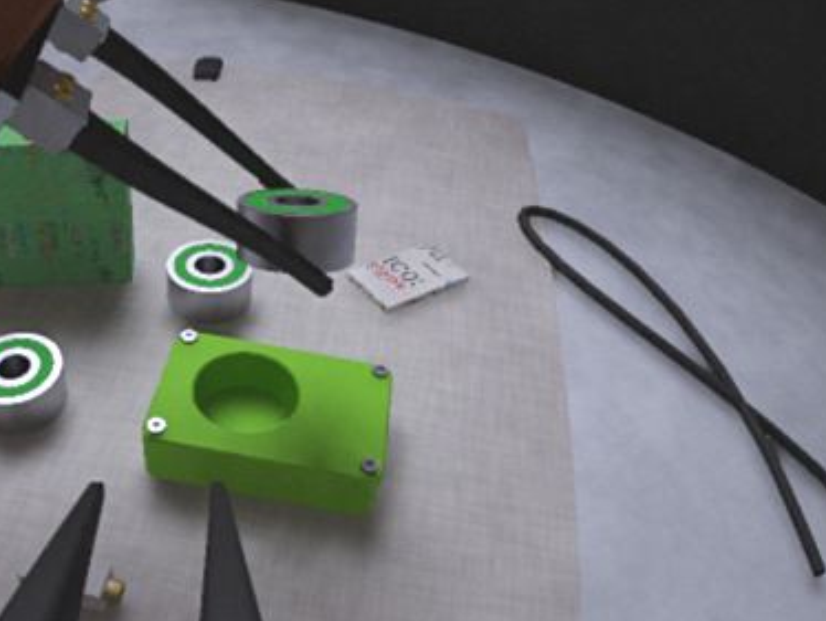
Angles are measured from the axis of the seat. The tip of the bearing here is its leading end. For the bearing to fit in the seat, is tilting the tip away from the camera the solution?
Yes

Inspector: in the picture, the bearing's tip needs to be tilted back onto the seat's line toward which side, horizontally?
Left

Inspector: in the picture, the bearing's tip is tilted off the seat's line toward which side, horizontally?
Right

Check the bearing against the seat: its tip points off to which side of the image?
Right

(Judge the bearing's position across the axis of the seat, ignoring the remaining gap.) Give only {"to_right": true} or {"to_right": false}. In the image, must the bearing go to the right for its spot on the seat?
{"to_right": false}

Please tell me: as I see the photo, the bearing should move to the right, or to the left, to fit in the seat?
To the left

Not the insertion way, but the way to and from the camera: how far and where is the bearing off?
12 mm too far from the camera

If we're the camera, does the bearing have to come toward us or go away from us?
toward us

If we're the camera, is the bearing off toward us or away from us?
away from us
